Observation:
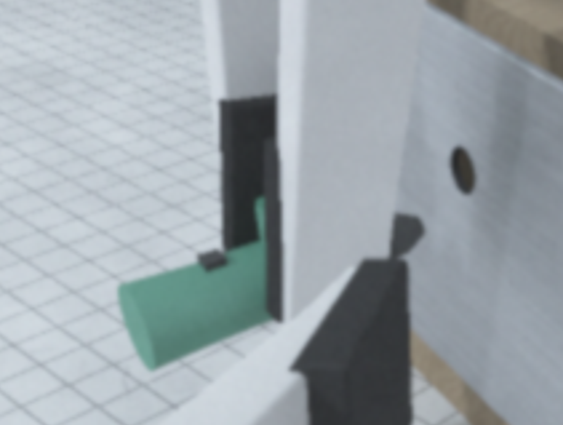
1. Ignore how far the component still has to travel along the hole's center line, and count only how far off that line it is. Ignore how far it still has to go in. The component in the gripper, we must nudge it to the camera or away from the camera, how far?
To the camera, 7.6 mm.
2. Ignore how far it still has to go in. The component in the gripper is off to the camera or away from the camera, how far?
Away from the camera, 7.6 mm.
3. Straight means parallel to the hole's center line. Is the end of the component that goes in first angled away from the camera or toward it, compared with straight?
toward
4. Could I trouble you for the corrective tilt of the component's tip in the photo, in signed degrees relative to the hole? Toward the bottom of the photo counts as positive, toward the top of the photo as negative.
+6°
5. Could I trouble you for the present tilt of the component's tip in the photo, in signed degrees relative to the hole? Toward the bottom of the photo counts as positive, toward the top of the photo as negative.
-6°
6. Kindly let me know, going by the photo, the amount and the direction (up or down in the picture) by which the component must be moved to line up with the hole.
Up, 9.9 mm
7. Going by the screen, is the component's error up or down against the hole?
The error is down on the screen.
